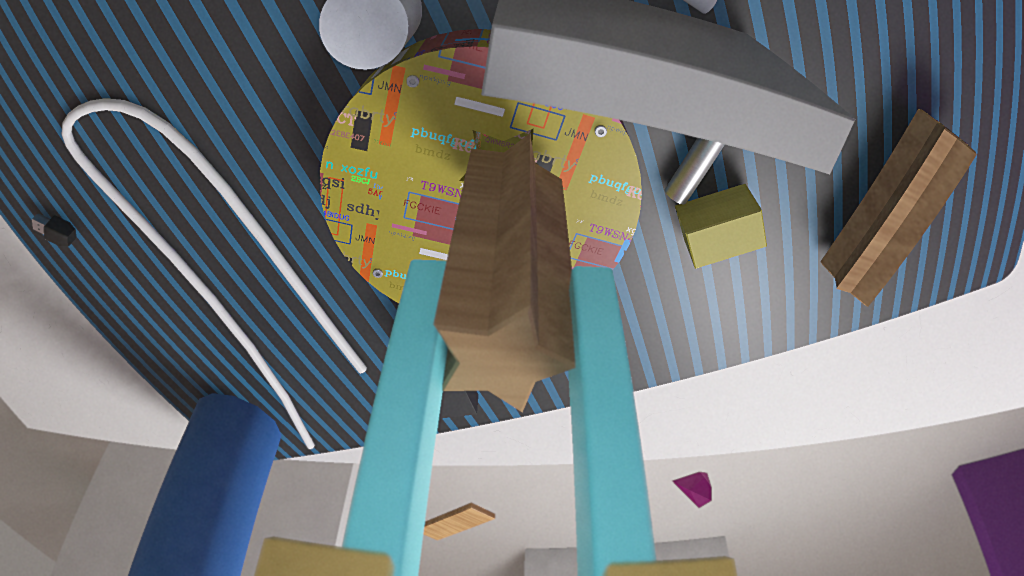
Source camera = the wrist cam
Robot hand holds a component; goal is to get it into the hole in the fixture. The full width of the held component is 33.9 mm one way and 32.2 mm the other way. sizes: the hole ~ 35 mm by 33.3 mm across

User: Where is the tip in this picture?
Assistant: (512, 175)

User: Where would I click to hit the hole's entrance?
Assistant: (504, 165)

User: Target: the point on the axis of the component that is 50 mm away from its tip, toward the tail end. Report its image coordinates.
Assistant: (507, 254)

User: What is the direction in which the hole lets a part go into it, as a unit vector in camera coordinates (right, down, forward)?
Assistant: [0.04, -0.66, 0.75]

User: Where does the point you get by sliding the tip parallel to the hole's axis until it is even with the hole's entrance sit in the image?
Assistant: (512, 167)

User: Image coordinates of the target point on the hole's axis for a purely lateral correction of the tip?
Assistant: (504, 174)

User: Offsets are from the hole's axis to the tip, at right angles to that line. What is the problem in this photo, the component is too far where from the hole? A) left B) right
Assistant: B

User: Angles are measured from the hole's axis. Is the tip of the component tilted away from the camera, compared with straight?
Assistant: Yes

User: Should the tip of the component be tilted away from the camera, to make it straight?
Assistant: No

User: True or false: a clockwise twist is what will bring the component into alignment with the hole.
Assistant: True

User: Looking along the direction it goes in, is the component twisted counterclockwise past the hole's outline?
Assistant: Yes.

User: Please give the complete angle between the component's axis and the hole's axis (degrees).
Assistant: 2°
